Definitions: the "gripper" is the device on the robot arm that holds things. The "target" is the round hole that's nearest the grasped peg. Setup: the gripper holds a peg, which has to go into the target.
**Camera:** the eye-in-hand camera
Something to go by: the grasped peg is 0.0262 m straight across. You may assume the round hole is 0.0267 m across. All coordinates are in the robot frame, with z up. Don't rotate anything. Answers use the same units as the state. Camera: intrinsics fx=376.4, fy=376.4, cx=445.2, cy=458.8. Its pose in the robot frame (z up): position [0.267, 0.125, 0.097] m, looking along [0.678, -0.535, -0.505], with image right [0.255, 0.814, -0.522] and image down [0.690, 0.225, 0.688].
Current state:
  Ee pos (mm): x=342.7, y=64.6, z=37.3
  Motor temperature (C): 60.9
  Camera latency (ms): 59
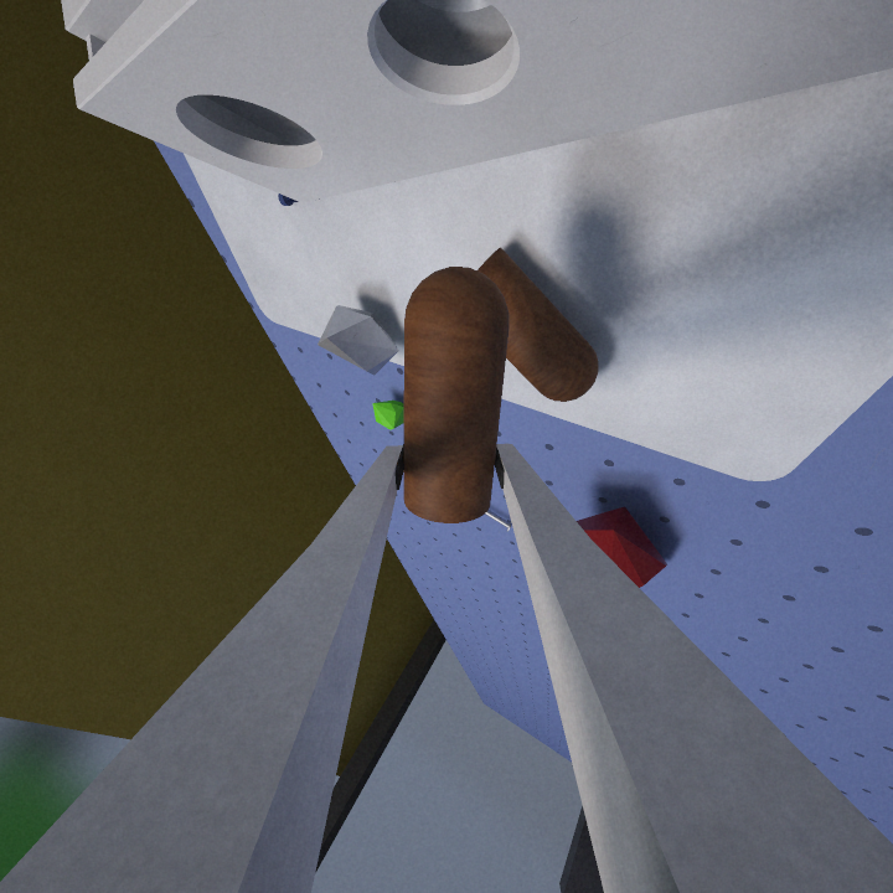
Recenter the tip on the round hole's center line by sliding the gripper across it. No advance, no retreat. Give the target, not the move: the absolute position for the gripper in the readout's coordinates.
x=337.3, y=63.1, z=45.2
